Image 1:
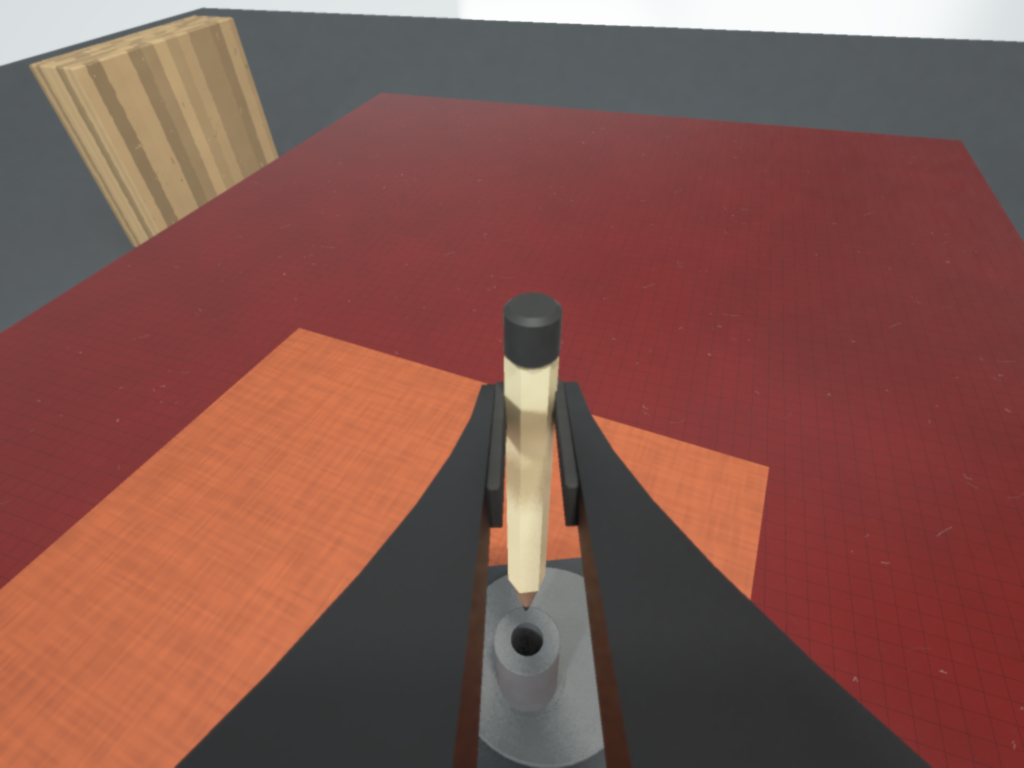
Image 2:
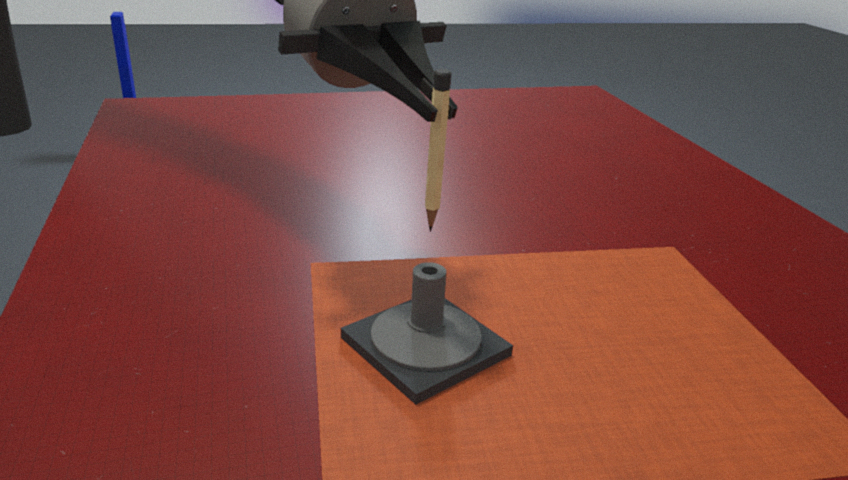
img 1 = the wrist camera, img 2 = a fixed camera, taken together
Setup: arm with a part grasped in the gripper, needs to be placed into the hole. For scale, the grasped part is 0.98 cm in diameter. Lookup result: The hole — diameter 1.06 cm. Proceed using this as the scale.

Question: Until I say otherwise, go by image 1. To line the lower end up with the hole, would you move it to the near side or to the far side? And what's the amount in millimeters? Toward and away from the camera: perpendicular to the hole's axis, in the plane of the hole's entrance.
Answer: 2.0 mm to the far side
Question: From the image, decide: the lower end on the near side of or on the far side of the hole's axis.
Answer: near side
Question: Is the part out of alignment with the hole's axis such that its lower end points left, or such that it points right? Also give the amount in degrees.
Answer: 1.4 degrees left
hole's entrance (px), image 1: (527, 639)
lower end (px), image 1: (526, 609)
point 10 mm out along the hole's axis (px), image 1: (526, 626)
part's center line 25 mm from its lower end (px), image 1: (527, 562)
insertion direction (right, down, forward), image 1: [0.03, 0.72, 0.70]
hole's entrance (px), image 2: (429, 270)
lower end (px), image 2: (430, 231)
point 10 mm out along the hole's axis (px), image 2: (430, 256)
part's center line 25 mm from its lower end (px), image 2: (433, 196)
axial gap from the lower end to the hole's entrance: 27.4 mm
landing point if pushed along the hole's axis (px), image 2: (428, 269)
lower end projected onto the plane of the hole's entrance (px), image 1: (527, 645)
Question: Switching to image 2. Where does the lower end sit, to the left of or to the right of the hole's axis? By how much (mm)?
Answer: 1.1 mm left
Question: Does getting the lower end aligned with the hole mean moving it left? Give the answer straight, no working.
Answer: no
